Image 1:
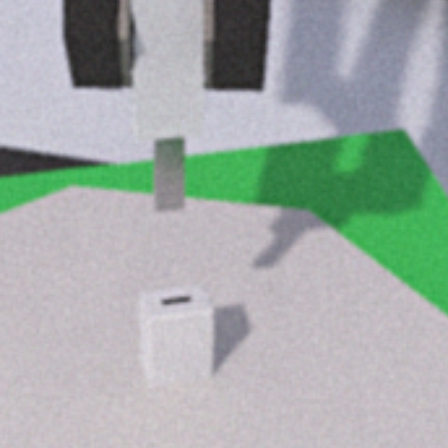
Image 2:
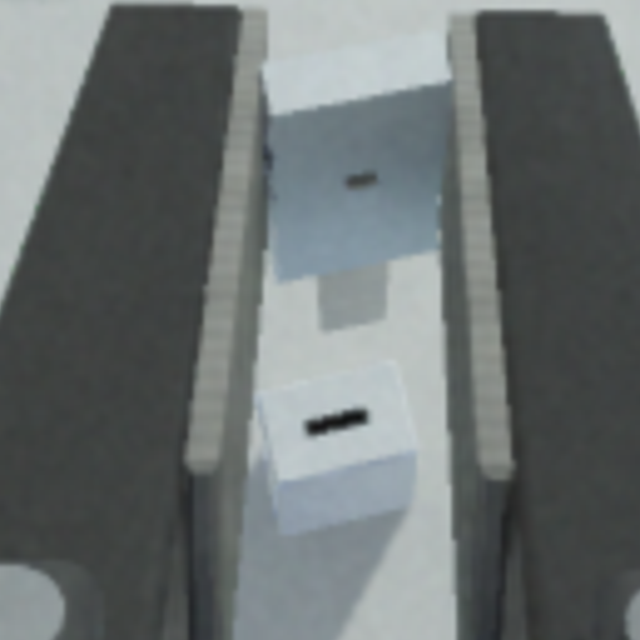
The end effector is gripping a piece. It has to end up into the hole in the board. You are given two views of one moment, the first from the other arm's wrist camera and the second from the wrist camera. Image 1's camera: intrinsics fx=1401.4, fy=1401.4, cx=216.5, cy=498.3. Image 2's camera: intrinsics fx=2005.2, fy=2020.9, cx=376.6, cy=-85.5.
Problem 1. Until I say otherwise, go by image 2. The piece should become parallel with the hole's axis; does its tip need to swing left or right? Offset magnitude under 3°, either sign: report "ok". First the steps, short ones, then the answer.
Tip at (351, 320)
30 mm back along its center line: (355, 123)
If it were straight, that would be at (352, 129)
The difference has a component of 3.5 px right
At about 18.92 px/mm, that's 3.5 / 18.92 = 0.2 mm
Its top leans asin(0.2 / 30) = 0° that way
Answer: ok
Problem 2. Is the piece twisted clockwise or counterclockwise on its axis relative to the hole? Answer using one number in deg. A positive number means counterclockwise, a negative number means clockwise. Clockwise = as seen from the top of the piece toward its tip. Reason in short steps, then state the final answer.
Across its tip, its midline runs from (318, 327) to (384, 313)
Matched to the hole, that would run from (318, 328) to (384, 312)
So it's rolled about 1° clockwise
Answer: -1
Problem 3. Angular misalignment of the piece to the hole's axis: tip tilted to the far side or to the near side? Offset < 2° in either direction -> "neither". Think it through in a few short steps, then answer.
If it were straight, the piece would be seen about 19° from end-on
It's seen about 20° from end-on
Its top leans 20 - 19 = 1° to the far side, so its tip points to the near side
Answer: neither
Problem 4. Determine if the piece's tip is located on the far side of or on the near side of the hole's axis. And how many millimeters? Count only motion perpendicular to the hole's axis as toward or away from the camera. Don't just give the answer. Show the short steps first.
Image 2: tip at (351, 320), hole at (336, 422)
Image 1: tip at (169, 209), hole at (176, 300)
Let g be the gap along the axis, d the offset away from image 2's camera, and s the offset to the right in image 2
s ≈ 1.1 mm
In image 2 it looks 6.4 mm out along the axis: 0.28 g + 0.96 d - 0.01 s = 6.4
In image 1 it looks 13.6 mm out along the axis: 0.78 g - 0.62 d = 13.6
Solving: g = 18.5 mm, d = 1.3 mm
Answer: 1.3 mm to the far side
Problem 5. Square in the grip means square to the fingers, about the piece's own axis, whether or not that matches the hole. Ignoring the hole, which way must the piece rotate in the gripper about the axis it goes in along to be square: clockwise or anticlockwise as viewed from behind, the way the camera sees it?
clockwise
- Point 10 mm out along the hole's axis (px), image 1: (176, 249)
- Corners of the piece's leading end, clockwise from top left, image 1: (154, 209), (183, 205), (184, 209), (155, 213)
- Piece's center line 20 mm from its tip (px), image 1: (168, 90)
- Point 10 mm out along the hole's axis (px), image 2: (336, 379)
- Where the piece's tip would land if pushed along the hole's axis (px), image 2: (351, 404)
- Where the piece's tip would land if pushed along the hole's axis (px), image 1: (169, 305)
